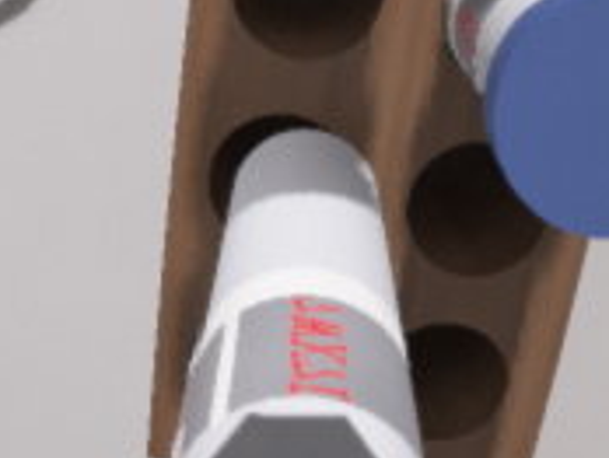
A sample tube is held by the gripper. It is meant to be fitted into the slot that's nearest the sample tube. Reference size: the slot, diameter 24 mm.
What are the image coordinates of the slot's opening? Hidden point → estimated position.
[281, 184]
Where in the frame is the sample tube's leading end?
[305, 197]
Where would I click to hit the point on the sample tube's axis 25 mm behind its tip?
[304, 257]
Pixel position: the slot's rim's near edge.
[284, 113]
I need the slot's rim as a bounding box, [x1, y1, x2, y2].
[207, 113, 354, 252]
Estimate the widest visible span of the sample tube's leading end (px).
129
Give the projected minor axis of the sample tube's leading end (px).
120
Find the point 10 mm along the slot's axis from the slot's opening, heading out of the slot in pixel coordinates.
[279, 204]
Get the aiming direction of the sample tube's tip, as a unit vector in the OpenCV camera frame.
[-0.01, -0.39, 0.92]
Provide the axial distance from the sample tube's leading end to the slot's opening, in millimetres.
6.0
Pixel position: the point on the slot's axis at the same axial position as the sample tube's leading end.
[280, 196]
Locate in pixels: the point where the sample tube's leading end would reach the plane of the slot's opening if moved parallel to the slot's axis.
[305, 185]
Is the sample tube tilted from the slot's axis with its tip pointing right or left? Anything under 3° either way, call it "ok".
ok
